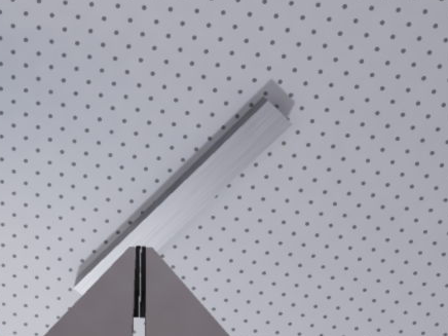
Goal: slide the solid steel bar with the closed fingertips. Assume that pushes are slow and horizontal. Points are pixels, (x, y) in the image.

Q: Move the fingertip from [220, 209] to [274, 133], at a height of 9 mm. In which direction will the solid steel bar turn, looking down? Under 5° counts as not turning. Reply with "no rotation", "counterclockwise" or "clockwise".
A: no rotation
